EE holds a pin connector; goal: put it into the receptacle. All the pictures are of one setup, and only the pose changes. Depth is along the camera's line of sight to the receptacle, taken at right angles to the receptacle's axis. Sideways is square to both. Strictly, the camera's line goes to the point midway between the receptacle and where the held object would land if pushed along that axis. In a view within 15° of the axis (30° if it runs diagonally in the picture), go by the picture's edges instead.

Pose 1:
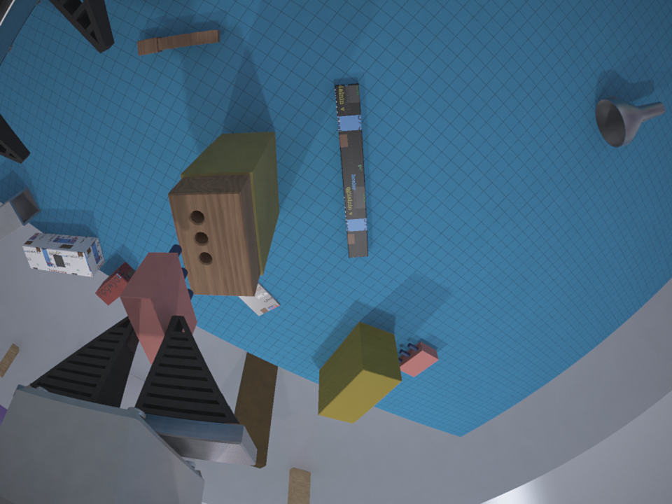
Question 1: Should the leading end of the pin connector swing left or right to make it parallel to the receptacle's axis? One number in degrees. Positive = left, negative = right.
0

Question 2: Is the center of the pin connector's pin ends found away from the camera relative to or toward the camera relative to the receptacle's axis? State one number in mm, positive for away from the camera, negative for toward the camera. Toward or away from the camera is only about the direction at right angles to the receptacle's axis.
0.9

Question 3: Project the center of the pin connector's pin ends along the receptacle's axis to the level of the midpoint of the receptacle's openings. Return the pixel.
[200, 239]

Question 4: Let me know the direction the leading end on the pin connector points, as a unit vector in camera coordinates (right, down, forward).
[0.00, -0.57, 0.82]

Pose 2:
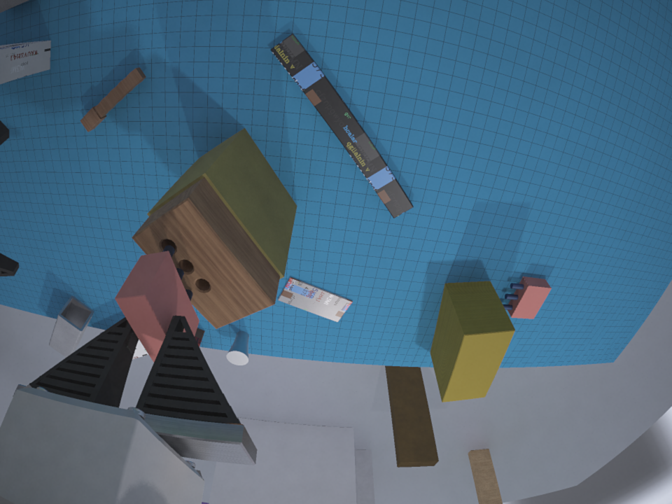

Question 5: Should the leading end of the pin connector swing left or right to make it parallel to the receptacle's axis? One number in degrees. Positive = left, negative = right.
-2

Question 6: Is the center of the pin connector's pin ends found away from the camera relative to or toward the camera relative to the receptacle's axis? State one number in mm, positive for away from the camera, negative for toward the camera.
3.5

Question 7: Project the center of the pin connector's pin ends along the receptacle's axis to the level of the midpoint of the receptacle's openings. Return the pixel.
[180, 270]

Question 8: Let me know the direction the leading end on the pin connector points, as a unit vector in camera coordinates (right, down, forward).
[-0.06, -0.56, 0.83]

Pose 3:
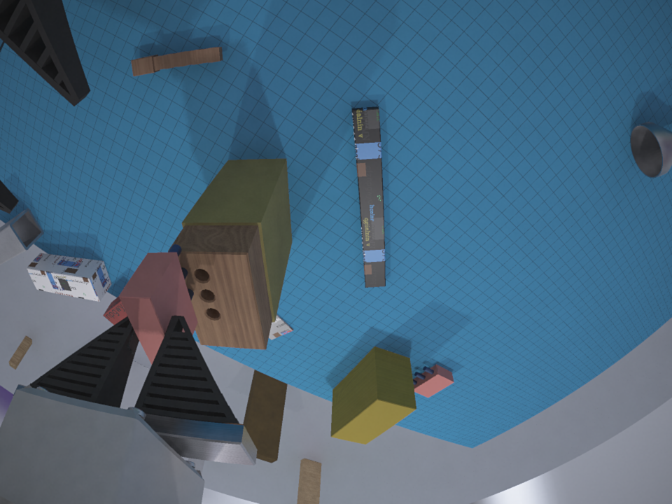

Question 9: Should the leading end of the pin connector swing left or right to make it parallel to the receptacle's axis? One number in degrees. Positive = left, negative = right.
-1

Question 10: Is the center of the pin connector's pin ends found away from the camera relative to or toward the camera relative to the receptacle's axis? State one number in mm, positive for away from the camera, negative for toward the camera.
-7.9

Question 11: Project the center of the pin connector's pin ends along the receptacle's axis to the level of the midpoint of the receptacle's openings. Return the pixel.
[183, 270]

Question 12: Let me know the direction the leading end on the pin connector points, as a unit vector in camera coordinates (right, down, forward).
[0.00, -0.57, 0.82]

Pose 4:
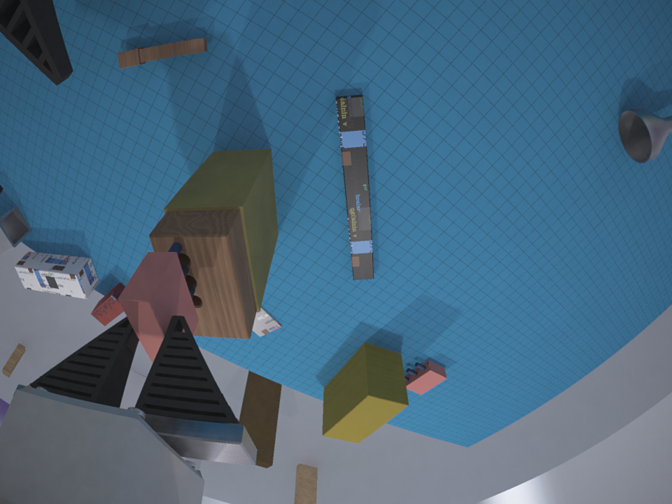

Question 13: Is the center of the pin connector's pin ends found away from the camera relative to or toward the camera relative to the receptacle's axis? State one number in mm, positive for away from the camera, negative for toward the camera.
-6.6

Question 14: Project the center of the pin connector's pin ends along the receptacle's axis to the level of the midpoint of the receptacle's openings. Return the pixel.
[184, 268]

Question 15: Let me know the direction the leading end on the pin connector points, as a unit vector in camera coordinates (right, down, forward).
[0.03, -0.61, 0.79]

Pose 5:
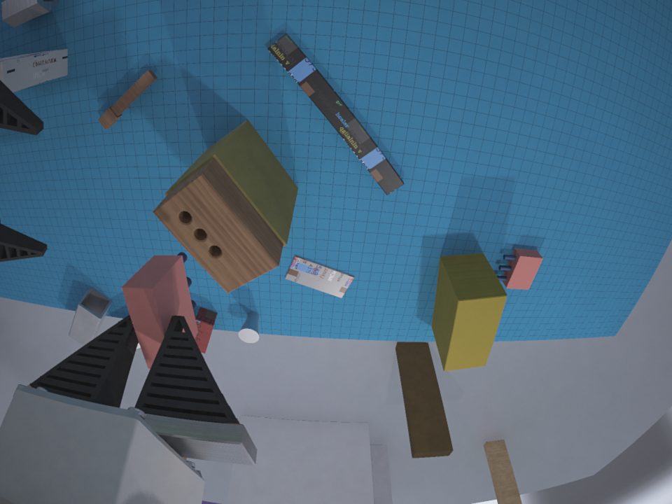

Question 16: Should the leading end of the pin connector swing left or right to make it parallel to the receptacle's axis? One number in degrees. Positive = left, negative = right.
7

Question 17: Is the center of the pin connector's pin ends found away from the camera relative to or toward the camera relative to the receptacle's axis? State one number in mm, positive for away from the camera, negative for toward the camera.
3.2

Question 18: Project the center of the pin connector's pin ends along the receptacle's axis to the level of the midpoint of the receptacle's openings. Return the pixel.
[205, 244]

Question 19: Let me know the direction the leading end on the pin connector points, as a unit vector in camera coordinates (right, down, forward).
[0.03, -0.42, 0.91]

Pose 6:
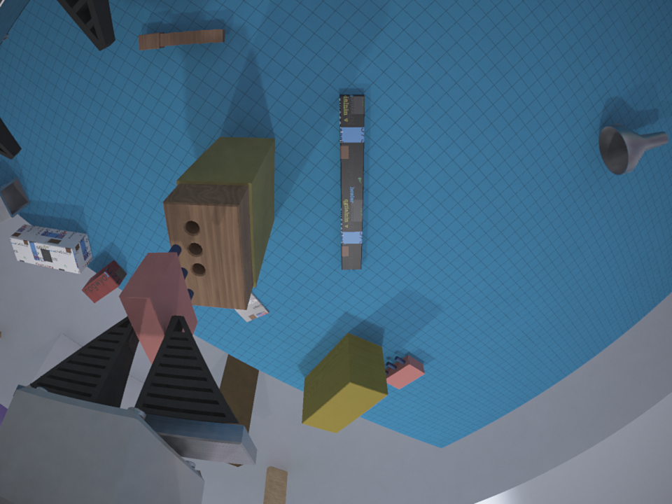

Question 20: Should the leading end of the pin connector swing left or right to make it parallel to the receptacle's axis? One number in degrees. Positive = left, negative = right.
0

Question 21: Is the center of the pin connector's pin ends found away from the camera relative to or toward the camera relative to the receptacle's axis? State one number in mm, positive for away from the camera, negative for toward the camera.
-0.2

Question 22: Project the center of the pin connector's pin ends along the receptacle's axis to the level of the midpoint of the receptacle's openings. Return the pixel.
[195, 249]

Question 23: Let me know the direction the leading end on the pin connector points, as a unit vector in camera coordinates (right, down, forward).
[0.00, -0.57, 0.82]

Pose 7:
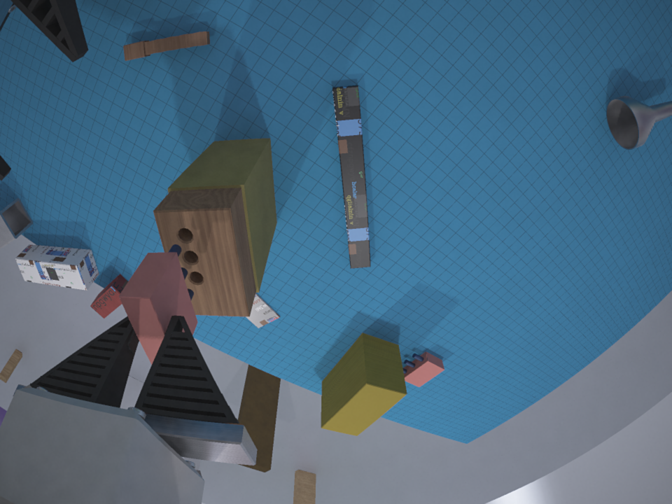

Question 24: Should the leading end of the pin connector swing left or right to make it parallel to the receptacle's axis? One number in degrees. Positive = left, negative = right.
0

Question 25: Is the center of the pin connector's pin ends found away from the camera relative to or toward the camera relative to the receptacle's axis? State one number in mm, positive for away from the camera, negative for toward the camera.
0.0

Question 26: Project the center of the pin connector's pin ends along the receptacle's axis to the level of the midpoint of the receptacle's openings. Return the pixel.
[190, 257]

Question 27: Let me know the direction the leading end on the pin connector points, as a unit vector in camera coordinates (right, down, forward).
[0.00, -0.57, 0.82]

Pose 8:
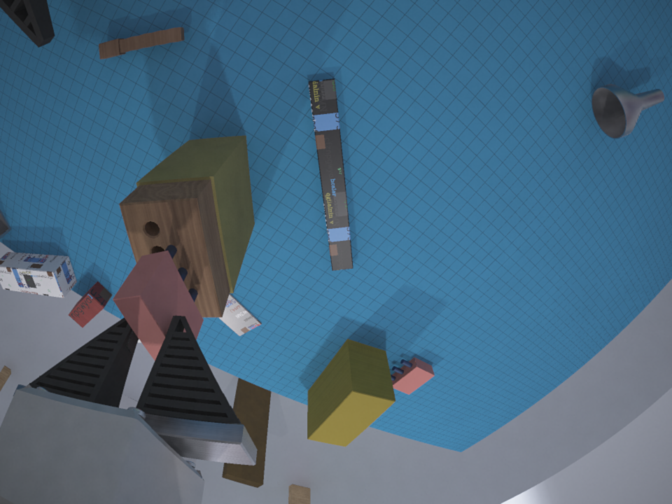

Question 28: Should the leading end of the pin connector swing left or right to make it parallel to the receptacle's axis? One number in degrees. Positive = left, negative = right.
0

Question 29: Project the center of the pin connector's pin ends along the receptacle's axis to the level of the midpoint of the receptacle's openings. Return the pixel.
[183, 269]

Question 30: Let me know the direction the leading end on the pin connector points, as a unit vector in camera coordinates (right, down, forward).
[0.00, -0.57, 0.82]
